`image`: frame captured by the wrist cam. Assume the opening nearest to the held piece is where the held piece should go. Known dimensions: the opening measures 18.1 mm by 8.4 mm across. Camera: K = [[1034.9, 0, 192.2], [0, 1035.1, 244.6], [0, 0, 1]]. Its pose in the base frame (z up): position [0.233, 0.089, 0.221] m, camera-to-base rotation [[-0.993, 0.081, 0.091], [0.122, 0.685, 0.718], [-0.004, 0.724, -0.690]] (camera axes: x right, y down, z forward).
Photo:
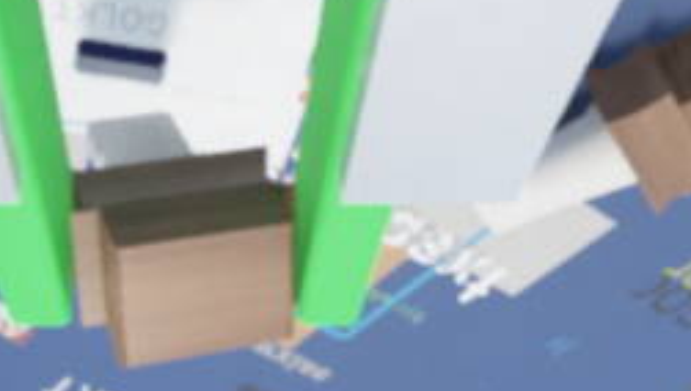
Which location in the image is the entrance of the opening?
(120, 63)
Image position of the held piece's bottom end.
(128, 130)
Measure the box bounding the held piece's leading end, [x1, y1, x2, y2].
[86, 110, 169, 150]
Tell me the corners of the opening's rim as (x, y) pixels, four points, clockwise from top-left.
(76, 38), (169, 53), (162, 87), (72, 72)
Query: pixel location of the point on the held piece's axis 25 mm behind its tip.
(157, 190)
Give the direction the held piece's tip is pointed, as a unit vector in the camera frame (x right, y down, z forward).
[-0.24, -0.48, 0.84]
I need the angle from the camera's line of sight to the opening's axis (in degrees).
37
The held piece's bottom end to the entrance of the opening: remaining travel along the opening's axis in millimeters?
19.3 mm
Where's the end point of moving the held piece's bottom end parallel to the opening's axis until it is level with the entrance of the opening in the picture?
(132, 66)
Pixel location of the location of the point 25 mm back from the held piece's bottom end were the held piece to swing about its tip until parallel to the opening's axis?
(121, 227)
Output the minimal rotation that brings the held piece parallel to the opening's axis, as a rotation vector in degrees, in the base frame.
[-14, 16, 0]
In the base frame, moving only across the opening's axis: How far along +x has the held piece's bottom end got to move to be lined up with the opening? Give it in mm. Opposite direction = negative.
2.3
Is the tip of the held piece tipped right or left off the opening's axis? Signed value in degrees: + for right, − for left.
-12
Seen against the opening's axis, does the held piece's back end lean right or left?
right
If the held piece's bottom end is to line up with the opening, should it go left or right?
left
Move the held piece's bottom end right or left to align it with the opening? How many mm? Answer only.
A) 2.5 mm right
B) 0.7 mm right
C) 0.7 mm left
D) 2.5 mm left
D
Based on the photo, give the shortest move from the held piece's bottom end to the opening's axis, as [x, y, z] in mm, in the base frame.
[2.3, -1.1, 0.0]
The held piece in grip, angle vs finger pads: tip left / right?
left
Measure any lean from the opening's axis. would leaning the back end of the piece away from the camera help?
yes
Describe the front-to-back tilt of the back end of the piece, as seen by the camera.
Leaning toward the camera
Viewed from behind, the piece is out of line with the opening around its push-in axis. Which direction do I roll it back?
Clockwise
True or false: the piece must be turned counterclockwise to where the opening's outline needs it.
False
